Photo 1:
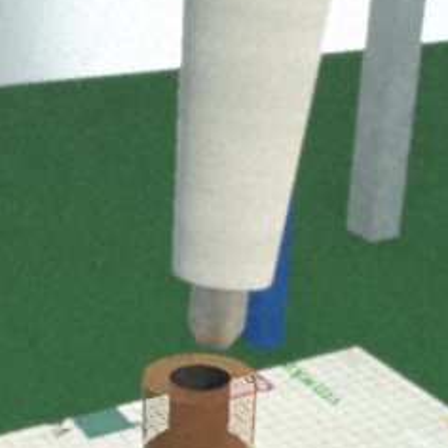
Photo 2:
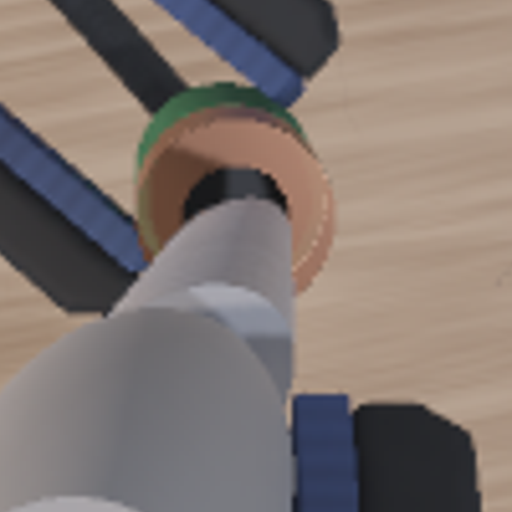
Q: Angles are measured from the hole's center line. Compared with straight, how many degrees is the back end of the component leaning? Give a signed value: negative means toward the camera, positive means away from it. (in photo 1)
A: -4°
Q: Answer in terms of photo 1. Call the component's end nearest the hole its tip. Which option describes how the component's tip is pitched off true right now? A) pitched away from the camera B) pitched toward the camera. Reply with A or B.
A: A
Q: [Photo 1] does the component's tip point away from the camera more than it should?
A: yes
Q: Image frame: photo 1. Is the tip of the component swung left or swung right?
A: It's swung left.
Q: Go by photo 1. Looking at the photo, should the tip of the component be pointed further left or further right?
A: It should be pointed further right.
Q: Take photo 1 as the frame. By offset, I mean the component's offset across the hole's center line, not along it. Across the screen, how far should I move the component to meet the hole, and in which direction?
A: 1.3 mm to the left
